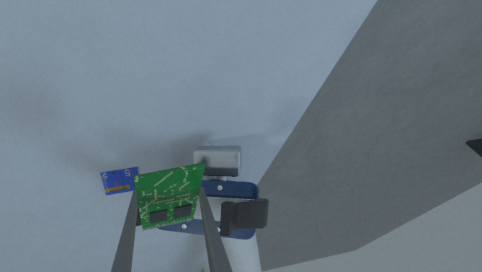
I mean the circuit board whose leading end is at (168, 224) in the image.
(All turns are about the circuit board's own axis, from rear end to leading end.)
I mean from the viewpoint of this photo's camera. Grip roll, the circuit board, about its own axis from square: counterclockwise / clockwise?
counterclockwise

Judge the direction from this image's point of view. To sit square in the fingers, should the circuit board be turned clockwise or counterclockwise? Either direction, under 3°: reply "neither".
clockwise

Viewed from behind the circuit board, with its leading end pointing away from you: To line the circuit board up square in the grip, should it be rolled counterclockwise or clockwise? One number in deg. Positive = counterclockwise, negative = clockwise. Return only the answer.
-13
